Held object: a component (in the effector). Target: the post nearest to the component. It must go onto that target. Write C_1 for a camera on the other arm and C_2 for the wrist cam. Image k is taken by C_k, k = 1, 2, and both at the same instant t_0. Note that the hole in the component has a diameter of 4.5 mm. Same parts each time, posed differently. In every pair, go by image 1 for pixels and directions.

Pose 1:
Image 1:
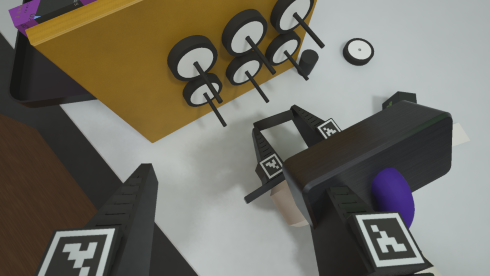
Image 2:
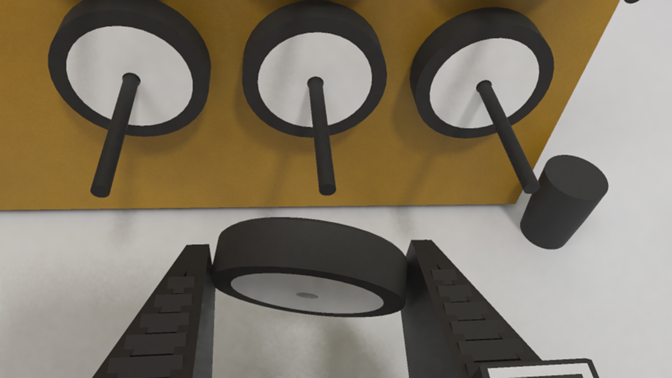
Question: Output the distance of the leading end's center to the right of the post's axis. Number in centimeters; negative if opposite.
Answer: -0.49

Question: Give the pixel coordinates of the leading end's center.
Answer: (271, 116)

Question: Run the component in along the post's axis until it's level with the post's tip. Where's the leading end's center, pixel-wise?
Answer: (264, 105)

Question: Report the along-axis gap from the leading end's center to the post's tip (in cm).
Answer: 1.30 cm

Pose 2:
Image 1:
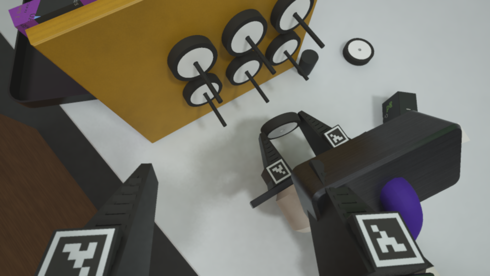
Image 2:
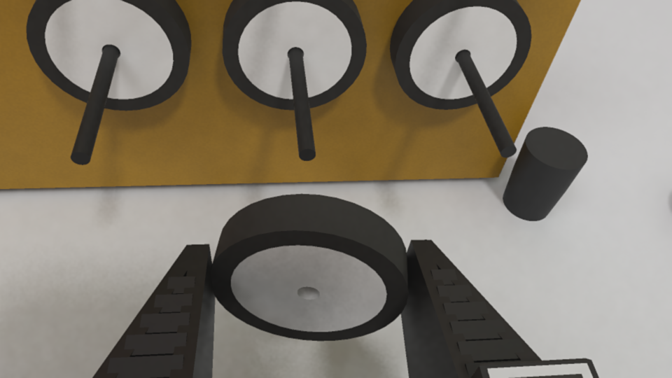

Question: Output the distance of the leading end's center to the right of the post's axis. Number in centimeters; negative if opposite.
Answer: -0.30

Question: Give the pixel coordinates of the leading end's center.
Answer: (278, 122)

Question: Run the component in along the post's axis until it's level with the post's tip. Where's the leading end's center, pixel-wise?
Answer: (266, 106)

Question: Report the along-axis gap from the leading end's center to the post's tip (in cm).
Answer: 2.03 cm
